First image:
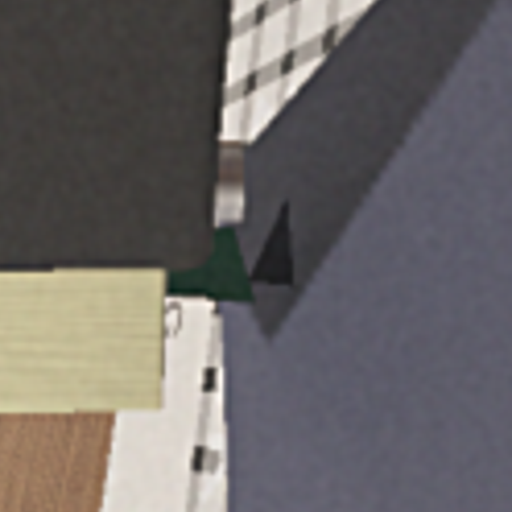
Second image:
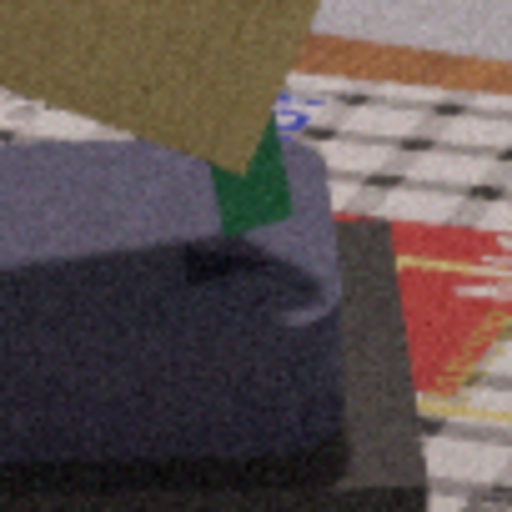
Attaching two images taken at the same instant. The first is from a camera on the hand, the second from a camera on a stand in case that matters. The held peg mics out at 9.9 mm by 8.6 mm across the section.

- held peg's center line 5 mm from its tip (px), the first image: (197, 273)
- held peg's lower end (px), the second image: (247, 226)
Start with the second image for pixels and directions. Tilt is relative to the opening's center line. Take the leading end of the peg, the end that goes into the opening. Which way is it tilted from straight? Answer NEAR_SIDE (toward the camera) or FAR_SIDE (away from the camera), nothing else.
NEAR_SIDE
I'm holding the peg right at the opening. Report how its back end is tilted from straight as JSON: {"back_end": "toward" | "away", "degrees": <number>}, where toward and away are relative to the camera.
{"back_end": "away", "degrees": 13}
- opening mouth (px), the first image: (275, 254)
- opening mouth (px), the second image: (216, 265)
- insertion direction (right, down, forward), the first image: [0.91, 0.21, 0.35]
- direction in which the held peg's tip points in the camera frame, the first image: [0.81, 0.08, 0.59]
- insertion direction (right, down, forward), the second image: [0.05, 0.92, 0.38]
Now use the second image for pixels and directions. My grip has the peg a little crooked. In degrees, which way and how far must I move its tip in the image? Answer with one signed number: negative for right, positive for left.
10°
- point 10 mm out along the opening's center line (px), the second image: (214, 187)
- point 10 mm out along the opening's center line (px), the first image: (198, 235)
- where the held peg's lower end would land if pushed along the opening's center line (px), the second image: (247, 258)
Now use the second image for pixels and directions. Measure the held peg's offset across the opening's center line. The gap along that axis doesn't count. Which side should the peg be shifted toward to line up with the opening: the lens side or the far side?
the lens side
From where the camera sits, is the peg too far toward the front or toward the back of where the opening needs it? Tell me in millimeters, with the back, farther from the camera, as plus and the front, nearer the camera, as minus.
+2.1 mm
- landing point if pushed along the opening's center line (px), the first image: (260, 284)
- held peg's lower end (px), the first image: (230, 277)
